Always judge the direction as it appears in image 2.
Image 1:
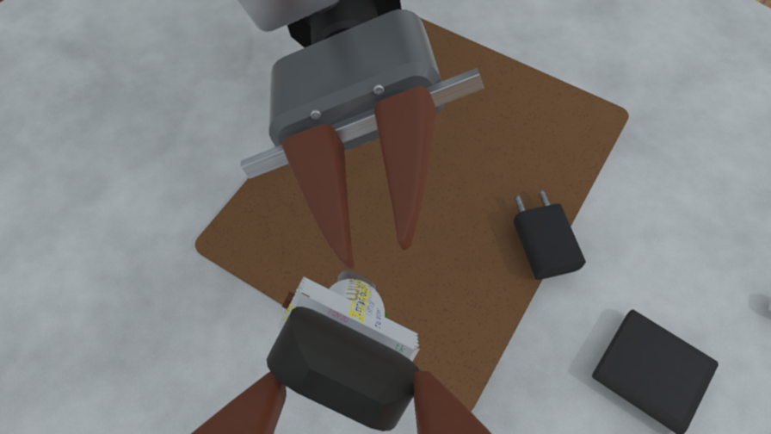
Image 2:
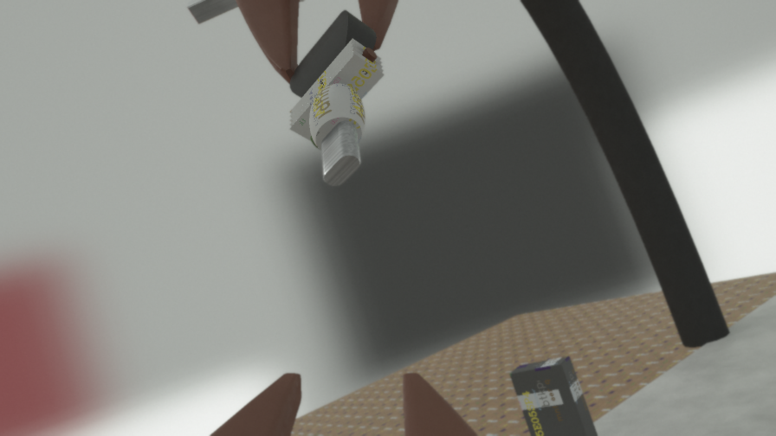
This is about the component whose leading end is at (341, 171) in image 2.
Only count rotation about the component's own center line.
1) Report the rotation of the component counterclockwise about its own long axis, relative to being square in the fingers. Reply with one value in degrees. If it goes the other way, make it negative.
28
